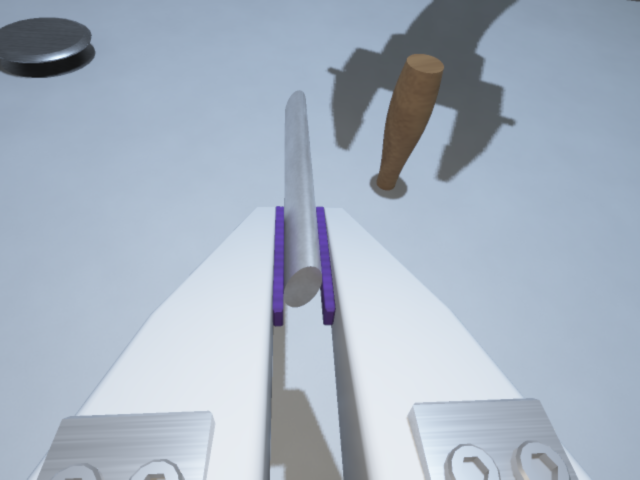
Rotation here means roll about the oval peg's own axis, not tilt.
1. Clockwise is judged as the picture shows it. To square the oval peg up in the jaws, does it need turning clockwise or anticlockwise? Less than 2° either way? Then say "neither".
anticlockwise
